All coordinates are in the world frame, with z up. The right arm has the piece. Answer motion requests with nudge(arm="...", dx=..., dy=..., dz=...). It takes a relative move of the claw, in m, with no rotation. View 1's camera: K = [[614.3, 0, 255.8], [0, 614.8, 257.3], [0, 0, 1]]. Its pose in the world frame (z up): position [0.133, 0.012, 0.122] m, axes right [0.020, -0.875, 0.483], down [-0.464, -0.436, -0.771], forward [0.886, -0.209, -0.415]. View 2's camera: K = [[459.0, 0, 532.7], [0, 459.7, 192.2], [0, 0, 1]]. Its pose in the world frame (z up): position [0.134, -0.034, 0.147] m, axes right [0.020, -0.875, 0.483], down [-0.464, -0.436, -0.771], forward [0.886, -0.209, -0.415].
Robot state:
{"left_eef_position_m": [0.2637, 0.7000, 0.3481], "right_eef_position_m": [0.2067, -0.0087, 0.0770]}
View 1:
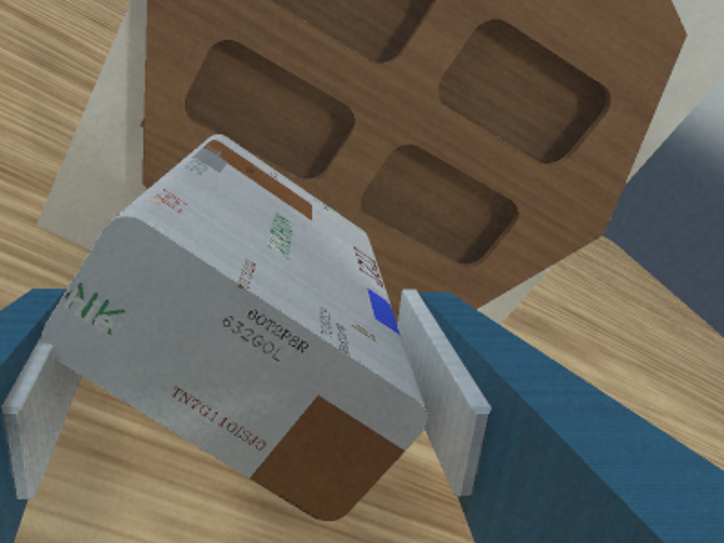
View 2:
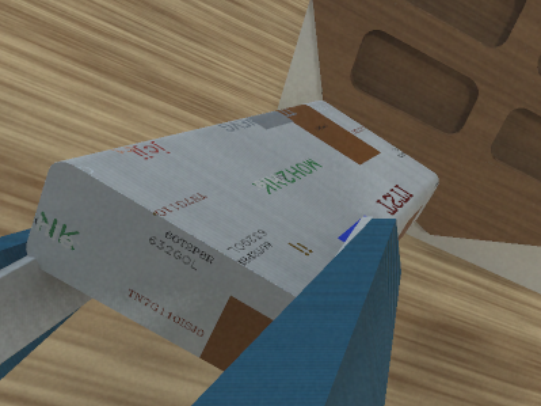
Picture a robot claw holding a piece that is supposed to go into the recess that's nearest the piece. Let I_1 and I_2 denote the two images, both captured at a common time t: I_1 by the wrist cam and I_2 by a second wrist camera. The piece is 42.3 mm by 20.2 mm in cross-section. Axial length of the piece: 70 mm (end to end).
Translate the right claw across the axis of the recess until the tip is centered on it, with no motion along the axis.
nudge(arm="right", dx=0.0000, dy=0.0037, dz=0.0066)

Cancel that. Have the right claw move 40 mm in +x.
nudge(arm="right", dx=0.0400, dy=0.0000, dz=0.0000)
